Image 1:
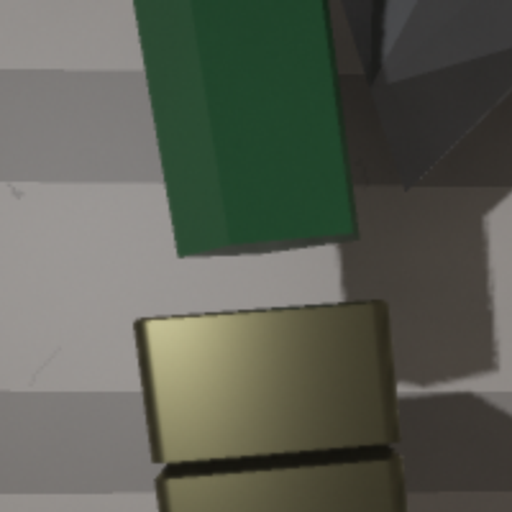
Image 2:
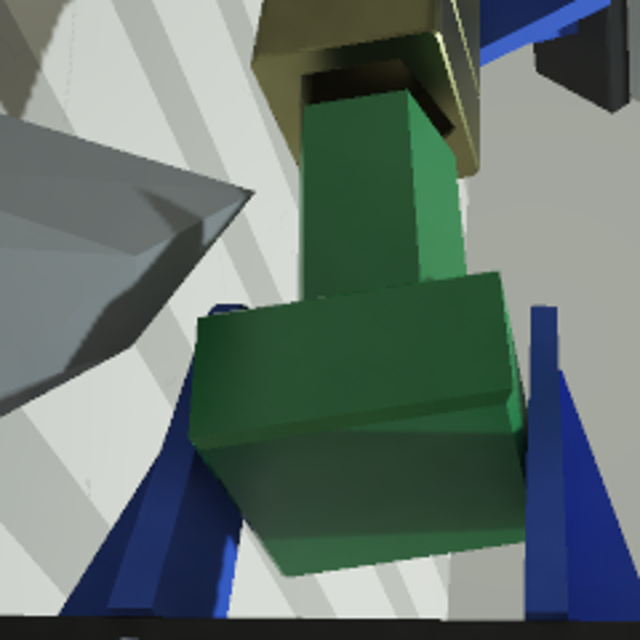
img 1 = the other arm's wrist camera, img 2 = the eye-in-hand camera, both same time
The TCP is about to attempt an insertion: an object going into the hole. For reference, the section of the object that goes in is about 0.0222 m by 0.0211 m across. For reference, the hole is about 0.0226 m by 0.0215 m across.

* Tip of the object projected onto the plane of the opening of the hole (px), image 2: (374, 110)
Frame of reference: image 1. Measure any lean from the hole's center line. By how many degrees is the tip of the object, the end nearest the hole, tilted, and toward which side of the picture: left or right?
3° to the right
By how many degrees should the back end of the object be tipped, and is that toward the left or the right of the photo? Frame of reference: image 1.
3°, toward the right.
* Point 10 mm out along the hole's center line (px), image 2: (366, 170)
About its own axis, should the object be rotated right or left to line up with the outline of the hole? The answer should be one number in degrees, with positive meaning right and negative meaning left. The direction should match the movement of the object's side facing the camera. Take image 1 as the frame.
4
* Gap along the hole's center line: 8 mm
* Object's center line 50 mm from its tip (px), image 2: (383, 463)
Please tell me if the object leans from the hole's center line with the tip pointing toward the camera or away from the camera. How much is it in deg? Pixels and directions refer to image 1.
Away, 4°
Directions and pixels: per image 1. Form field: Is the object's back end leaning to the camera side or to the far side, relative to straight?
The back end leans 4° to the camera side.
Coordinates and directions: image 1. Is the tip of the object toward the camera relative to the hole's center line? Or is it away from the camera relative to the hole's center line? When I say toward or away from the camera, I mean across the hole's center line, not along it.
Toward
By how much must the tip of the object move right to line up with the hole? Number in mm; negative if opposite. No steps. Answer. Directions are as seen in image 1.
-2
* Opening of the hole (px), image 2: (370, 121)
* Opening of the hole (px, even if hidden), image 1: (269, 318)
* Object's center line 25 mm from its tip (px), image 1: (241, 11)
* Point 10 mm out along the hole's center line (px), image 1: (260, 230)
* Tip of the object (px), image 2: (371, 149)
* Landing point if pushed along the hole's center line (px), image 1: (284, 316)
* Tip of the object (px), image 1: (276, 246)
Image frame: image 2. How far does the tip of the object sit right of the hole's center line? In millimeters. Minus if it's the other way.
0
